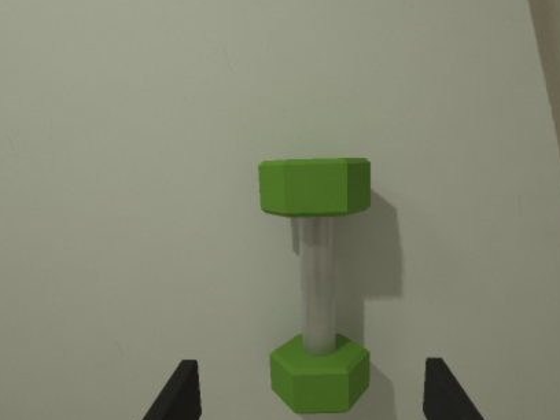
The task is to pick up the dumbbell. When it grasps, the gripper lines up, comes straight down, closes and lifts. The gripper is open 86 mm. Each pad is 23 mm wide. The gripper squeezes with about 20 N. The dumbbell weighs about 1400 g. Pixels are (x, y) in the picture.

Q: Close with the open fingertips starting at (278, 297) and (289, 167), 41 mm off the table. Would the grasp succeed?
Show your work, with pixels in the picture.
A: Way in: a finger hits the dumbbell at (306, 168).
Answer: No
